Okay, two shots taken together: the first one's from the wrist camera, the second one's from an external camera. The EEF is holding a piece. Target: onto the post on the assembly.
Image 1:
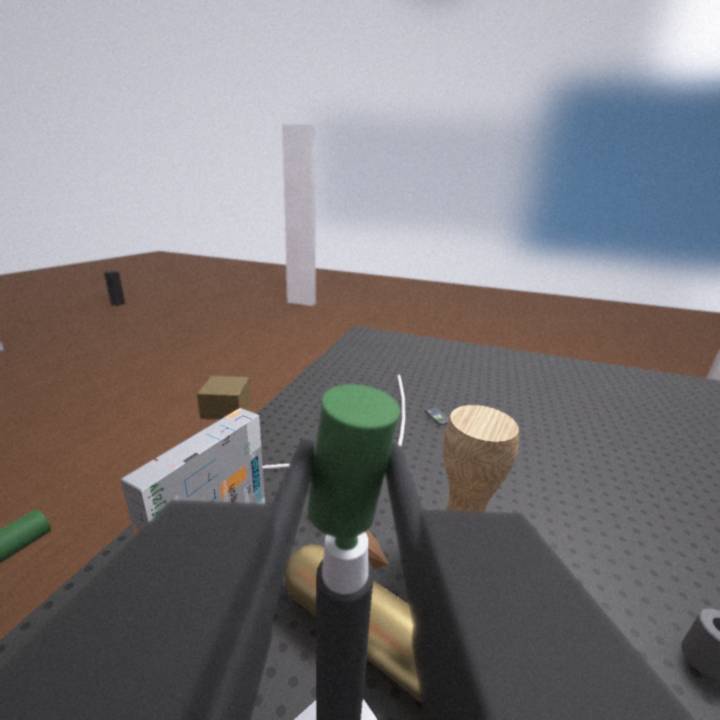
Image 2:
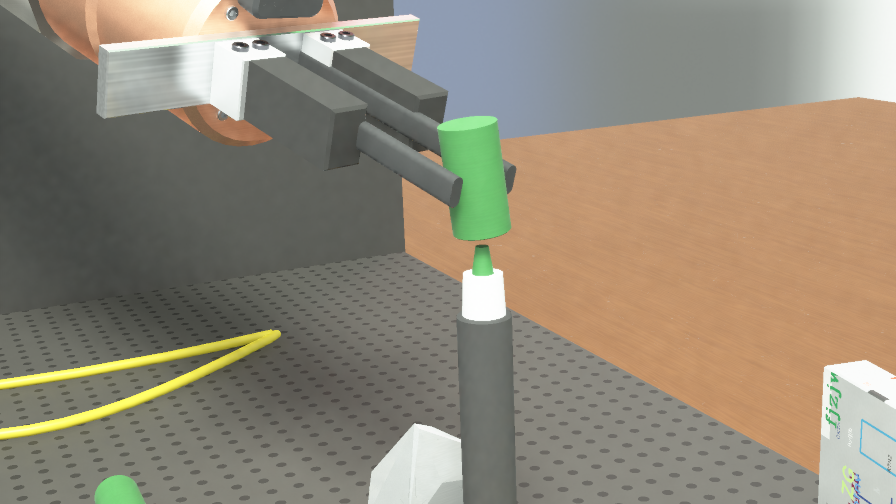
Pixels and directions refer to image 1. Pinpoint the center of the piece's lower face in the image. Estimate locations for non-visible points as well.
(341, 510)

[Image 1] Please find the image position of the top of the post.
(347, 517)

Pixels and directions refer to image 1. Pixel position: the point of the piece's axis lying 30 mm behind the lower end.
(358, 416)

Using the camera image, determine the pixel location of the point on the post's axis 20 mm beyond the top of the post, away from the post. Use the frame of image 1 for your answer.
(350, 458)

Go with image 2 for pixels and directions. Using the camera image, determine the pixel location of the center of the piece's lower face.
(482, 231)

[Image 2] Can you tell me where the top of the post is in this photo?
(482, 246)

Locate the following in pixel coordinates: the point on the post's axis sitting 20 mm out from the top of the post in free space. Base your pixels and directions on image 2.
(479, 180)

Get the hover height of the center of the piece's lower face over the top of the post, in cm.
0.40 cm

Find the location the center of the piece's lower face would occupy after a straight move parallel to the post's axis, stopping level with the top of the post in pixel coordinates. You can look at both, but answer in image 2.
(482, 244)

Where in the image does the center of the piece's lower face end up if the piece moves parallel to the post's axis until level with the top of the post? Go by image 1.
(340, 521)

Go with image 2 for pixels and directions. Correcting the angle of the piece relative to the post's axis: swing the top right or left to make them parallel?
Right

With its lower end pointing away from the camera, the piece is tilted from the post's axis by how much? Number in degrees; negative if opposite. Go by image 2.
+3

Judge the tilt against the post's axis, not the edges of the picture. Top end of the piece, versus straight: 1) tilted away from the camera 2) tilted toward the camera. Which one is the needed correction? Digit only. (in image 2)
1

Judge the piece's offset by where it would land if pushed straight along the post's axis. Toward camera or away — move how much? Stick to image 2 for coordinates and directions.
2.4 mm toward the camera.

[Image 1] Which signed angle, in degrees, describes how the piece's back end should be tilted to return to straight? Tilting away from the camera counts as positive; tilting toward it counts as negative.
+2°

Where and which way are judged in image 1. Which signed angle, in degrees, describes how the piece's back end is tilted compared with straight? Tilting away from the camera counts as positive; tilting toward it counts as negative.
-2°
